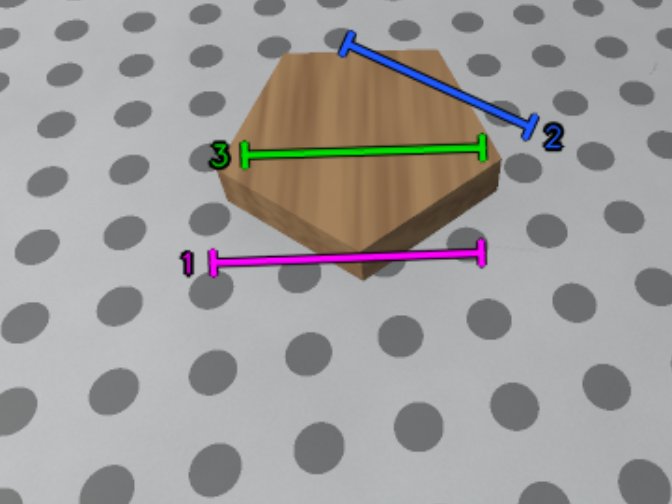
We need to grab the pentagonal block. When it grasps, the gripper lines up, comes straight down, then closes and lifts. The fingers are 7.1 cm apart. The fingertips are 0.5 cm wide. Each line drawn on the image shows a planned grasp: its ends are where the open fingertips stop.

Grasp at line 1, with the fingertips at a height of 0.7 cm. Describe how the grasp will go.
A finger catches its edge, and pushes it aside.
